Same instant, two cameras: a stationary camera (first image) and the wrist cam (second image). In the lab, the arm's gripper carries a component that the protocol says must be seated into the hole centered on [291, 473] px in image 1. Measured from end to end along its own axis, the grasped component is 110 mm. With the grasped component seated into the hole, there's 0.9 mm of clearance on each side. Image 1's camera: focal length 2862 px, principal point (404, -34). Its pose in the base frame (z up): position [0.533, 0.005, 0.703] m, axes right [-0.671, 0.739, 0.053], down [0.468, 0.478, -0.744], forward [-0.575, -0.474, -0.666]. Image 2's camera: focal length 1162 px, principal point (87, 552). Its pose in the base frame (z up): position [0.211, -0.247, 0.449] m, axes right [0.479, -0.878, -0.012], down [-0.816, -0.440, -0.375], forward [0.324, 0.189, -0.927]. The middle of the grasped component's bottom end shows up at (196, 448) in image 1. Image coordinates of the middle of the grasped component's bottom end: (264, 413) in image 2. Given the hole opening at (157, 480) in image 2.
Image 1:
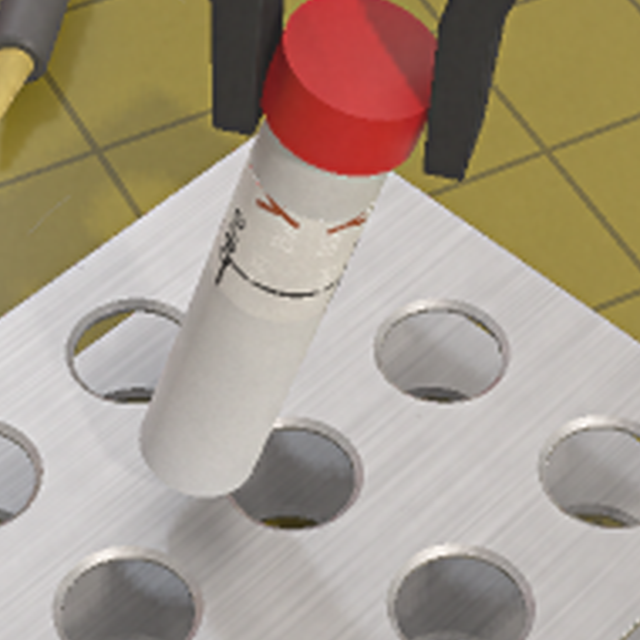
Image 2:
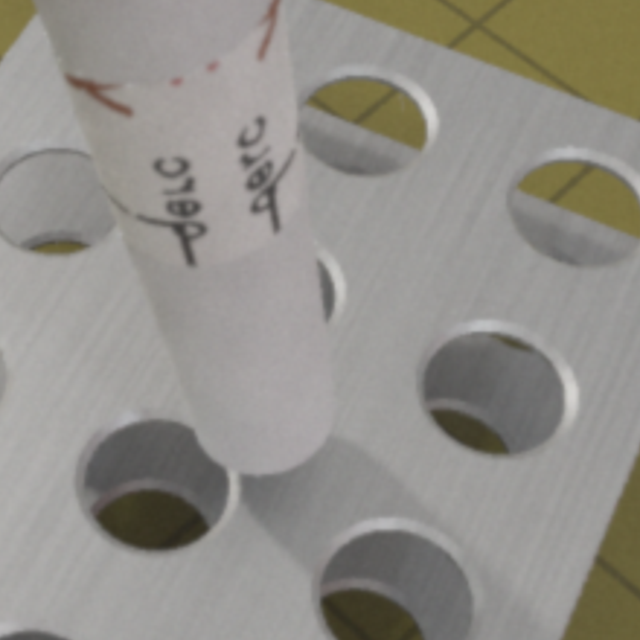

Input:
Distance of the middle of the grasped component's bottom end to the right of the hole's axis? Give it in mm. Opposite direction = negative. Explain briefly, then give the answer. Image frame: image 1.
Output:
Tip at (196, 448), hole at (291, 473)
Gap along the axis ≈ 9.7 mm
Pushed straight in, it lands at (196, 481)
Its miss has a component of 95.3 px to the left
Scale that way ≈ 5.44 px/mm
Offset = 95.3 / 5.44 = 17.5 mm
So: -17.5
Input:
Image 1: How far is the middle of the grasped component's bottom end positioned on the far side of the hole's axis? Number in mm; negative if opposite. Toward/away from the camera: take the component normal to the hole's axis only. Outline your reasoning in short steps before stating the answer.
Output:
Image 1: tip at (196, 448), hole at (291, 473)
Image 2: tip at (264, 413), hole at (157, 480)
Let g be the gap along the axis, d the offset away from image 1's camera, and s the offset to the right in image 1
s ≈ -17.5 mm
In image 1 it looks 3.8 mm out along the axis: 0.62 g + 0.79 d + 0.02 s = 3.8
In image 2 it looks 11.9 mm out along the axis: 0.43 g - 0.84 d - 0.33 s = 11.9
Solving: g = 9.7 mm, d = -2.3 mm
So: -2.3
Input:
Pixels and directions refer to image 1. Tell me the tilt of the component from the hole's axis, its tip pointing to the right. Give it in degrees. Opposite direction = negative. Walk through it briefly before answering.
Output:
Tip at (196, 448)
50 mm back along its center line: (266, 284)
If it were straight, that would be at (198, 262)
The difference has a component of 69.3 px to the right
At about 5.91 px/mm, that's 69.3 / 5.91 = 11.7 mm
Its top leans asin(11.7 / 50) = 14° that way, so its tip points to the left
So: -14
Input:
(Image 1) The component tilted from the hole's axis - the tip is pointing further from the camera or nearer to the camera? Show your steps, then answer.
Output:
If it were straight, the component would be seen about 39° from end-on
It's seen about 36° from end-on
Its top leans 39 - 36 = 3° nearer to the camera, so its tip points further from the camera
So: further
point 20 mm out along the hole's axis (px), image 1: (294, 403)
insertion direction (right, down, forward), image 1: [-0.05, 0.74, 0.67]
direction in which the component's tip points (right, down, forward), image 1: [-0.29, 0.67, 0.68]
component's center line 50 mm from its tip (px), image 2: (212, 210)
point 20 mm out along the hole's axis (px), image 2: (163, 421)
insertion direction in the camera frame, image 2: [0.01, 0.38, 0.93]
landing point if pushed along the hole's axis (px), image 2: (256, 442)
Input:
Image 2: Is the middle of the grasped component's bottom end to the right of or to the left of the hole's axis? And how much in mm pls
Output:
right, 14.6 mm
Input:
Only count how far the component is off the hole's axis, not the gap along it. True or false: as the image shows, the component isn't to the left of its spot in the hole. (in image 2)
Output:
True
